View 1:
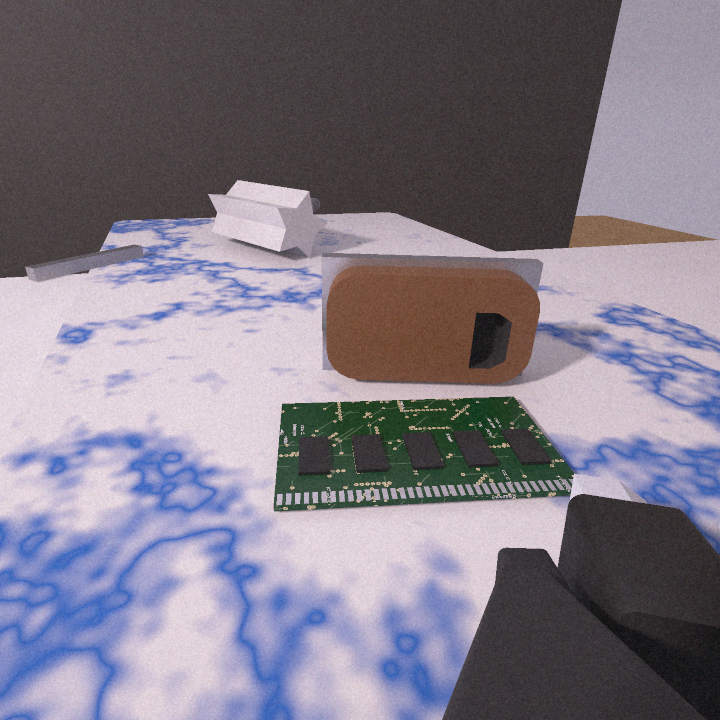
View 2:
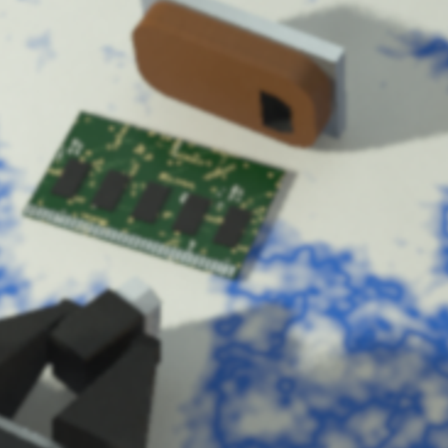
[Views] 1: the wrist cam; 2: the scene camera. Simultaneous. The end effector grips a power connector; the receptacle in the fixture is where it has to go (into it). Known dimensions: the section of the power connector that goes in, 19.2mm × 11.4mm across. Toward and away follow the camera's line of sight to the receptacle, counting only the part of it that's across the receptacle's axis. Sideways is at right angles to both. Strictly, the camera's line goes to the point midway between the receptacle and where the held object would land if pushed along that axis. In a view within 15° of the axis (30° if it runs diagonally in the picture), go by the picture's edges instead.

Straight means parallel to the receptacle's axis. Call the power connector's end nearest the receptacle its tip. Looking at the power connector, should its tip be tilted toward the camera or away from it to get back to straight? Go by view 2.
toward
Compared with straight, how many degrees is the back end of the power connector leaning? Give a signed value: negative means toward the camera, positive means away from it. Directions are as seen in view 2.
-7.2°
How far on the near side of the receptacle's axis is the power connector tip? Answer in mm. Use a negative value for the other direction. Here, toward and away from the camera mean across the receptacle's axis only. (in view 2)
0
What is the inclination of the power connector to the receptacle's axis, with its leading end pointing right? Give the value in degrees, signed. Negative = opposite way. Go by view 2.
17.1
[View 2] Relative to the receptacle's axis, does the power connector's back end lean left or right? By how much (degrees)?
17.1 degrees left
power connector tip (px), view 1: [600, 530]
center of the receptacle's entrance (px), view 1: [490, 341]
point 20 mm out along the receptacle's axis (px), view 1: [507, 369]
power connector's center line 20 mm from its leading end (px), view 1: [639, 614]
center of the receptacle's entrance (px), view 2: [276, 114]
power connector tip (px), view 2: [148, 306]
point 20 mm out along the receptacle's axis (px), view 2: [246, 159]
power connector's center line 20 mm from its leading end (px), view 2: [99, 343]
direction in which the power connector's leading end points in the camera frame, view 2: [0.62, -0.46, 0.64]
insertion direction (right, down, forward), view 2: [0.44, -0.71, 0.55]
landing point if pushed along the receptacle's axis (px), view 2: [276, 113]
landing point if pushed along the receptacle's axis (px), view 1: [489, 341]
